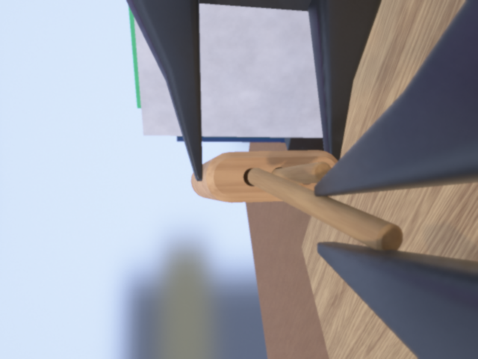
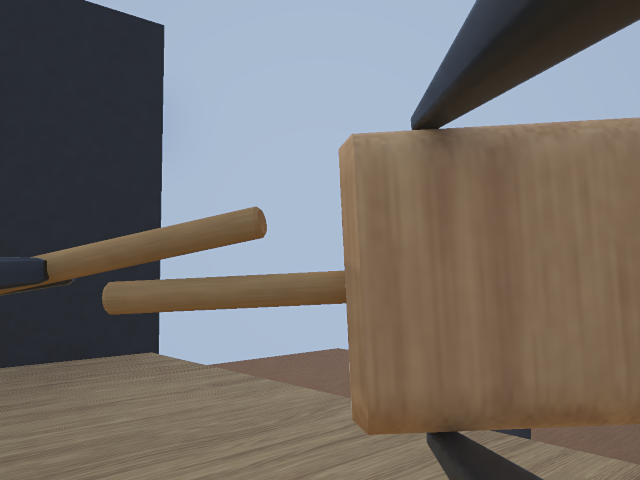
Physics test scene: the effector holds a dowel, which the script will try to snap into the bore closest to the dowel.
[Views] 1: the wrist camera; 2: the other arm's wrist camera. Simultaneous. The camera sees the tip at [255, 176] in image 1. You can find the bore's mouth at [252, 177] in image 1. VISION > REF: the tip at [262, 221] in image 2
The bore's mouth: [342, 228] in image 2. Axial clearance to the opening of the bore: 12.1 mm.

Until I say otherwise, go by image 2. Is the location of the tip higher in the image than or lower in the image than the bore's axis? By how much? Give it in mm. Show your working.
Tip at [262, 221], bore at [342, 228]
Gap along the axis ≈ 12.1 mm
Pushed straight in, it lands at [341, 217]
Its miss has a component of 11.6 px toward the top of the picture
Scale that way ≈ 6.6 px/mm
Offset = 11.6 / 6.6 = 1.8 mm
So: Higher, 1.8 mm
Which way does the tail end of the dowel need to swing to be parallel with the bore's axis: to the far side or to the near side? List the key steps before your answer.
If it were straight, the dowel would be seen about 97° from end-on
It's seen about 108° from end-on
Its tail end leans 108 - 97 = 11° to the far side, so its tip points to the near side
So: Near side
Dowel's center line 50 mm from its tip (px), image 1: [356, 223]
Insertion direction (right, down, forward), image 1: [-0.18, 0.02, 0.98]
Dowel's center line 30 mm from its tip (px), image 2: [90, 259]
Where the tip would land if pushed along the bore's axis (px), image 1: [246, 177]
